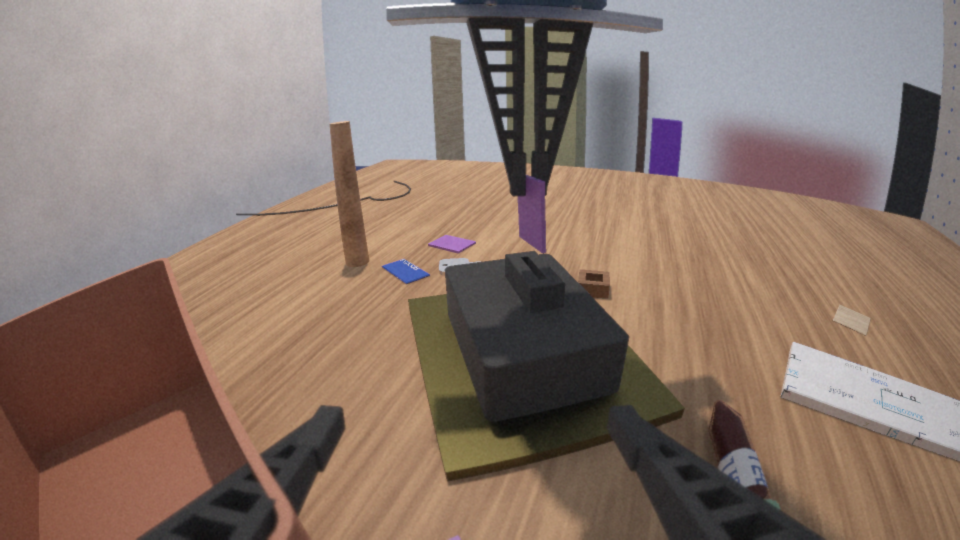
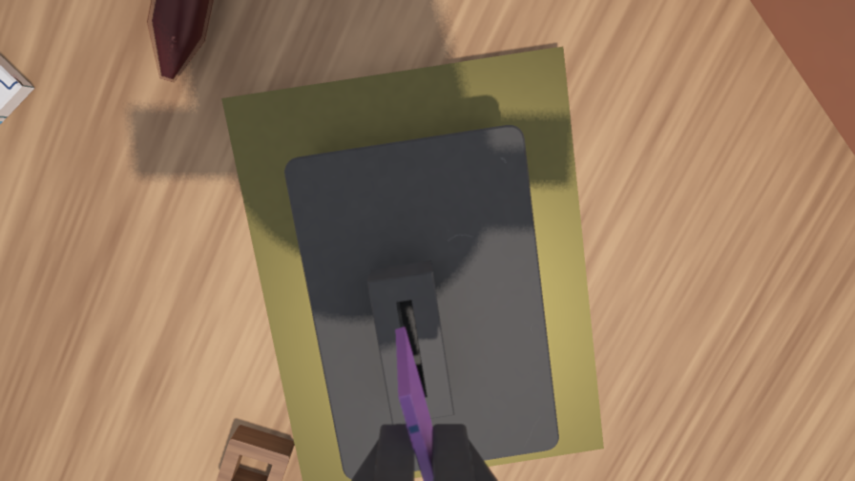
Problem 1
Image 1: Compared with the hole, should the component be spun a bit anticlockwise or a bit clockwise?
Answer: clockwise
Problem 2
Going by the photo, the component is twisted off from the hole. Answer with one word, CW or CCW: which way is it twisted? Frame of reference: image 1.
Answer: CCW
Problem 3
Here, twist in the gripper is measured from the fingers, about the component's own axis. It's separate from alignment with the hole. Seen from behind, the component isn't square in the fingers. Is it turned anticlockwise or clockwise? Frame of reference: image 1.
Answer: anticlockwise
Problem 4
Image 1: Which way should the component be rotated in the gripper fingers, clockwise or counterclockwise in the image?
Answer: Clockwise
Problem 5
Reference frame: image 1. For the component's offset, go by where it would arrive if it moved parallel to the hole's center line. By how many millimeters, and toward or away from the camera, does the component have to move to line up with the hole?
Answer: 1.7 mm toward the camera.
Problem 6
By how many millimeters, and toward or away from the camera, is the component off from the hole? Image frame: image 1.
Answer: 1.7 mm away from the camera.
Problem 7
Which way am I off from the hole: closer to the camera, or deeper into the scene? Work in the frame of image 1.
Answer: Deeper into the scene.
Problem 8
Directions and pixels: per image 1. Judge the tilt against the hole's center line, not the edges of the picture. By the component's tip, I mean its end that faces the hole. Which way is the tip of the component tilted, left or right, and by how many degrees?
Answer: Right, 3 degrees
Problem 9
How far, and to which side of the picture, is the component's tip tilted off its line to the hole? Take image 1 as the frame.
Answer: 3° to the right
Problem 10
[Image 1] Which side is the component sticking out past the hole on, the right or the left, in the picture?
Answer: left
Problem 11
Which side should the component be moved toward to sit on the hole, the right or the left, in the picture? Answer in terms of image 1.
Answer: right
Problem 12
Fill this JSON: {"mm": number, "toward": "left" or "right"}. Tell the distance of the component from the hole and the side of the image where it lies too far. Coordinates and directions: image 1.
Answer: {"mm": 0.7, "toward": "left"}
